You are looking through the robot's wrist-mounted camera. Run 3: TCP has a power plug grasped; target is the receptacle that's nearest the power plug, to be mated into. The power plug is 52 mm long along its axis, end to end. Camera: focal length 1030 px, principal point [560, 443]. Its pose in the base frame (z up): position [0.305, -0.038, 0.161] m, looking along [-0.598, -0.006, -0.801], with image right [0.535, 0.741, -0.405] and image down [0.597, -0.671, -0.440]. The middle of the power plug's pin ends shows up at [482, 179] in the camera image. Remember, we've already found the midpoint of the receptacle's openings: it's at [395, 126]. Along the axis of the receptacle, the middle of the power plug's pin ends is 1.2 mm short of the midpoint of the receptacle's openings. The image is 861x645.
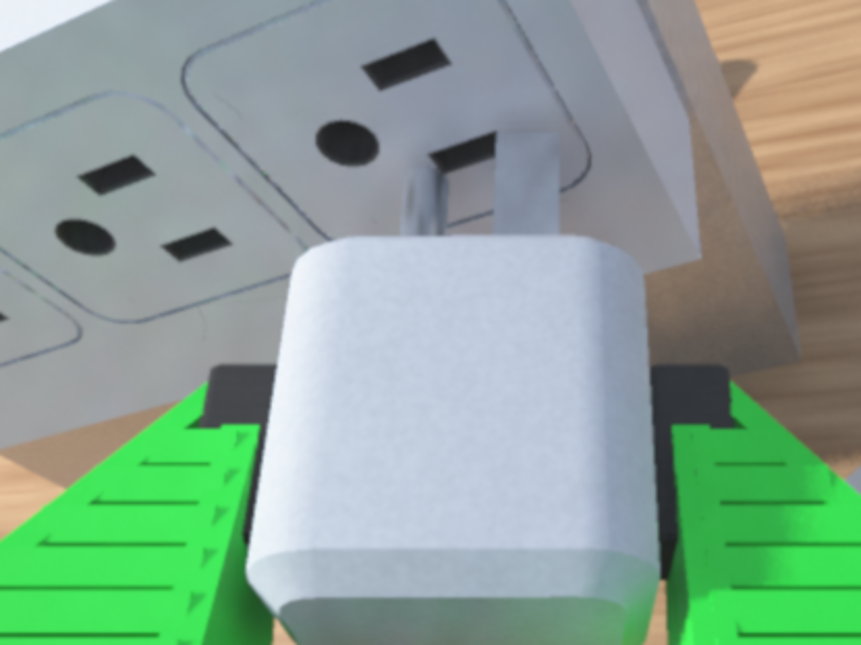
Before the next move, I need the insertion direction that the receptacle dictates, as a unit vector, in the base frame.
[-0.81, 0.58, 0.00]
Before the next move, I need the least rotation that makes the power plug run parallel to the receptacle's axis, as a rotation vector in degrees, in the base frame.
[0, 0, 0]
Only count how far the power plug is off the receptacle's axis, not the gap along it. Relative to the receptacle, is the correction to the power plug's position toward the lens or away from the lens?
Toward the lens
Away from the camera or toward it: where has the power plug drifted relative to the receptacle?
Away from it
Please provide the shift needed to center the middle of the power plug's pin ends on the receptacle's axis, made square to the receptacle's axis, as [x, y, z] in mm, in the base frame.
[-3.0, -4.2, 9.3]
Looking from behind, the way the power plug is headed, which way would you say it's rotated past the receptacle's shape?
Clockwise.
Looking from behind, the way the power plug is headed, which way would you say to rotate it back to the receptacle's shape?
Counterclockwise.
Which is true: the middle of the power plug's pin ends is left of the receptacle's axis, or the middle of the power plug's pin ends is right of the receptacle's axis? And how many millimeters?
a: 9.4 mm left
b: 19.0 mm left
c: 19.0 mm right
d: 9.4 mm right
d
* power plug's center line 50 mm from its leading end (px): [462, 624]
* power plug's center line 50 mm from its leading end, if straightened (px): [462, 624]
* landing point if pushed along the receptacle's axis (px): [482, 170]
